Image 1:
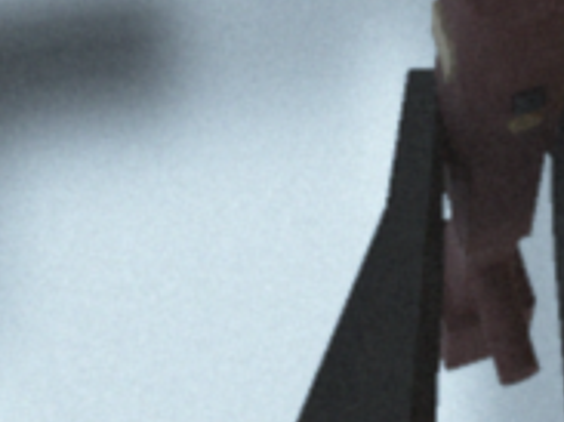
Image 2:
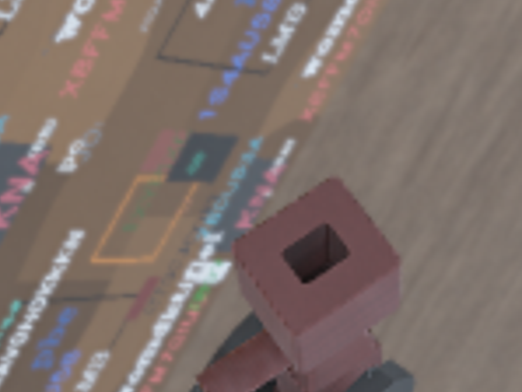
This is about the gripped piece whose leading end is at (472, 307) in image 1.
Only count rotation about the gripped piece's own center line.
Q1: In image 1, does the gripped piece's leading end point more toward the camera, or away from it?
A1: Away
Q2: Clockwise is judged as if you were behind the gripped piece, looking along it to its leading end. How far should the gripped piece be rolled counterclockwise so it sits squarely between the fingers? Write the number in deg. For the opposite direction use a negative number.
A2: -17
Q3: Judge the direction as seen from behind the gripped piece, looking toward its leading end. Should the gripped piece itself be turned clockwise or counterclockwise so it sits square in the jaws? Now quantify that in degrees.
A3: 17° clockwise
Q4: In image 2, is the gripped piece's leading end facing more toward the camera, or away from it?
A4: Toward
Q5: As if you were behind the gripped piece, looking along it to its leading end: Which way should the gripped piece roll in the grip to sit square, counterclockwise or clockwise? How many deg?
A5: 17° clockwise
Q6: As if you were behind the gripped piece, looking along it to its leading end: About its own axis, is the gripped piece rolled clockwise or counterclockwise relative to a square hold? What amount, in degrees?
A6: 17° counterclockwise
